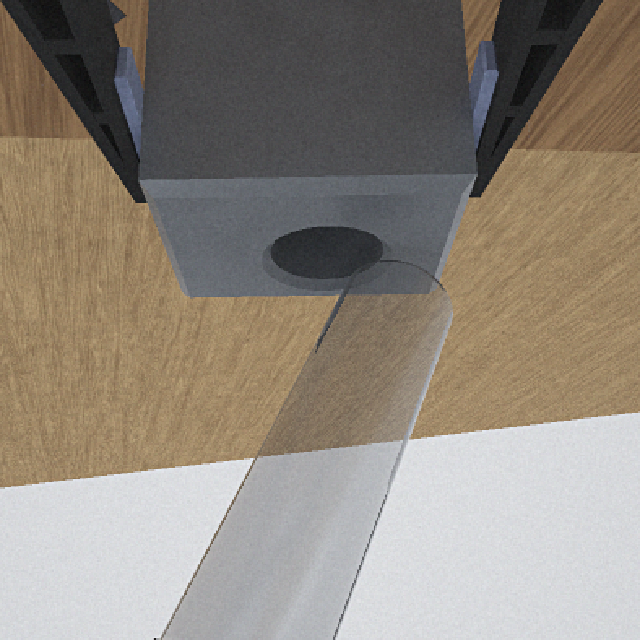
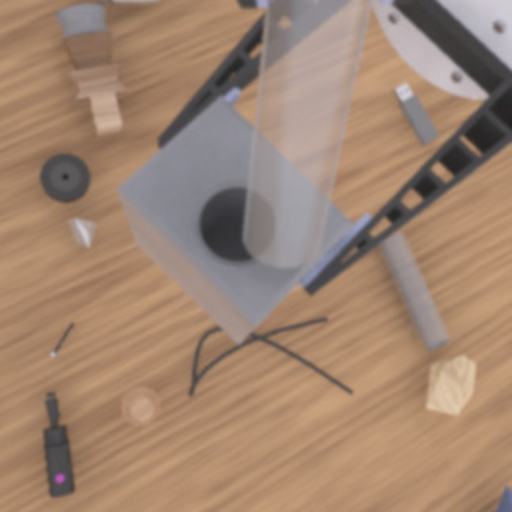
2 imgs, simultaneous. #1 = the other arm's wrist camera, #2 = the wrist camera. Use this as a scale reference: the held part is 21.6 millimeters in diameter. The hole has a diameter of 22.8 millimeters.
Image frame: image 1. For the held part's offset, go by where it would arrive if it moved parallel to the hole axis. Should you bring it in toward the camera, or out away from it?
Out away from it
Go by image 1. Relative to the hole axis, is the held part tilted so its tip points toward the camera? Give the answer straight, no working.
no
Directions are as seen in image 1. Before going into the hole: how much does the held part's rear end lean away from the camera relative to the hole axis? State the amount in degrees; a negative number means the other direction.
-25.6
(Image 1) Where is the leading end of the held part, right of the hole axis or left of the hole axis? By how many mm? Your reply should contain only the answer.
right, 14 mm
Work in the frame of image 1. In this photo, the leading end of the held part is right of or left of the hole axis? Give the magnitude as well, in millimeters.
right, 14 mm
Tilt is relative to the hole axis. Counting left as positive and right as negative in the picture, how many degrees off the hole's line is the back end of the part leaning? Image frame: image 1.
19.1°
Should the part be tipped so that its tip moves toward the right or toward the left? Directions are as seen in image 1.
Its tip should move toward the left.
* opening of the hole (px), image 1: (327, 261)
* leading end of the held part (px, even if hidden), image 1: (398, 303)
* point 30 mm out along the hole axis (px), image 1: (330, 403)
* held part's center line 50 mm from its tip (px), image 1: (308, 506)
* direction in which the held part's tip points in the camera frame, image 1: [0.35, -0.72, 0.60]
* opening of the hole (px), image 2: (238, 222)
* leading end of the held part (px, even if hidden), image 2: (281, 241)
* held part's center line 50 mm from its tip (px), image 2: (304, 93)
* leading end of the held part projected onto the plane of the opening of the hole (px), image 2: (277, 249)
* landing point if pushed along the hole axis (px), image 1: (396, 254)
